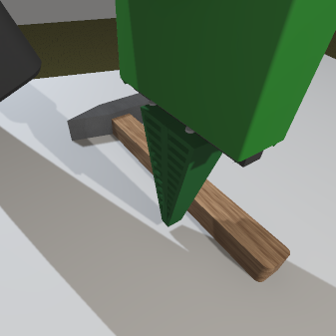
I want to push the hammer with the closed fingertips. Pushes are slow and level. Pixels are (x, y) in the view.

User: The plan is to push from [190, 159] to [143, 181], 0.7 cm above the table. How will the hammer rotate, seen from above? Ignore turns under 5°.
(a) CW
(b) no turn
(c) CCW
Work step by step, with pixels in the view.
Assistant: In the view, it goes mostly left.
The center of mass is at [123, 121].
The push's line passes below the center of mass.
Pushing left, below the center of mass, turns it clockwise.
Answer: a
